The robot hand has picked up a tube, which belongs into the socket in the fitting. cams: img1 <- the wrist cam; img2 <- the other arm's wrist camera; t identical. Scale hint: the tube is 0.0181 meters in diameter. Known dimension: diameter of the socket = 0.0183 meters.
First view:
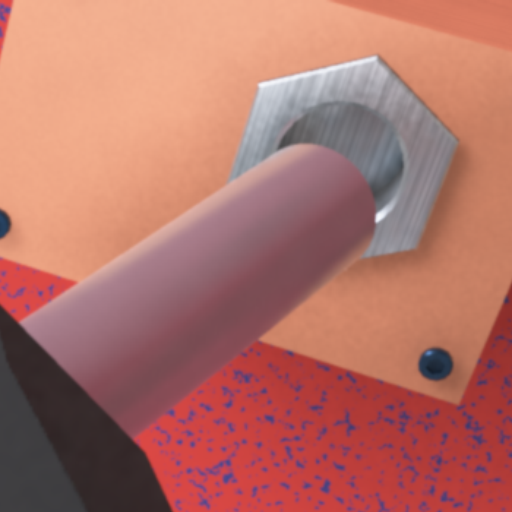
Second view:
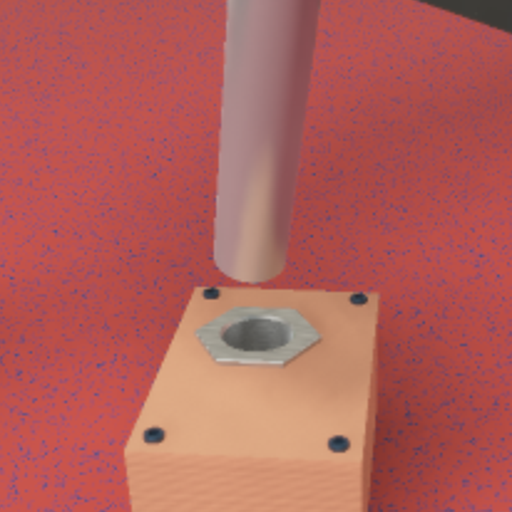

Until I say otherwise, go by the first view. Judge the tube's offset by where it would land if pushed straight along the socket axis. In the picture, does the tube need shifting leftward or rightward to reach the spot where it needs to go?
It needs shifting rightward.

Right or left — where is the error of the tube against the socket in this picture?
Left

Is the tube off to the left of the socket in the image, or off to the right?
It's off to the left.

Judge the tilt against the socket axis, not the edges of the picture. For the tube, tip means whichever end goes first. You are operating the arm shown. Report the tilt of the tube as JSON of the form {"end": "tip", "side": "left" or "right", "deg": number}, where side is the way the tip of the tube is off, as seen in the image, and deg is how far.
{"end": "tip", "side": "right", "deg": 19}

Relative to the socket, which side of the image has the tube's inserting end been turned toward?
Right

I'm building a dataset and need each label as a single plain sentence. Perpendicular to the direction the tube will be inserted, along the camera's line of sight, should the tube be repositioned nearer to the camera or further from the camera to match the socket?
It should be repositioned further from the camera.

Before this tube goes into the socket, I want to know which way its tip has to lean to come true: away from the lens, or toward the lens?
Away from the lens

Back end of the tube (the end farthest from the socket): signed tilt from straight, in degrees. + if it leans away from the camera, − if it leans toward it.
9°

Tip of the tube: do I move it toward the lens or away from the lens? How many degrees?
Away from the lens, 9°
